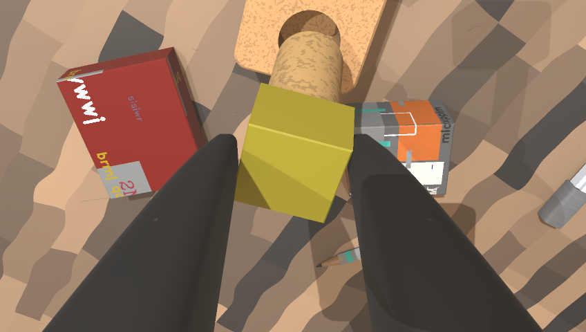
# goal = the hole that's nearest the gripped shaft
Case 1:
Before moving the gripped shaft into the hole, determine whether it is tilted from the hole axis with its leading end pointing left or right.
right
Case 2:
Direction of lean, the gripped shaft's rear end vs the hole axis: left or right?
left
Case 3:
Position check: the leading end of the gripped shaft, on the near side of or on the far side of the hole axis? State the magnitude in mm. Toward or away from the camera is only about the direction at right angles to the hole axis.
far side, 2.4 mm
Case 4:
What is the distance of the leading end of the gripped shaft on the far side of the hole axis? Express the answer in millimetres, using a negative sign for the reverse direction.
+2.4
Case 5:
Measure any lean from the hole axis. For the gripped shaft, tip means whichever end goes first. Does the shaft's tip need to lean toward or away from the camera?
It needs to lean away from the camera.
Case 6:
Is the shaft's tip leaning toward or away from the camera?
It's leaning toward the camera.
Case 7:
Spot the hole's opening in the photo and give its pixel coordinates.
[309, 41]
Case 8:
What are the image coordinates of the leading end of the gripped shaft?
[309, 62]
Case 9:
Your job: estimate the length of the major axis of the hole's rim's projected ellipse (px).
63 px
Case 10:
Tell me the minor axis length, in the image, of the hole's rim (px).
61 px
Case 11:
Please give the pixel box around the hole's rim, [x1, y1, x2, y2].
[278, 10, 340, 71]
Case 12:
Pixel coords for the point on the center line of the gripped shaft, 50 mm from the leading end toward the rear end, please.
[298, 125]
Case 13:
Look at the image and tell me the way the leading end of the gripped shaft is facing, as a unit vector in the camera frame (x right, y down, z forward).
[0.11, -0.62, 0.77]
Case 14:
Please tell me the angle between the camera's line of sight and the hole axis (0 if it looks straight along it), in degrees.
17°
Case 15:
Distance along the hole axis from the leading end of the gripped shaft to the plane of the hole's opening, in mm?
23.3 mm
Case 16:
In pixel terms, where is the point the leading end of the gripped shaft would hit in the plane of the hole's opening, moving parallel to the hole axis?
[308, 46]
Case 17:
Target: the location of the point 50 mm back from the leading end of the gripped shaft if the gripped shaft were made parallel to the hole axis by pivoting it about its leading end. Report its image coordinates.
[313, 108]
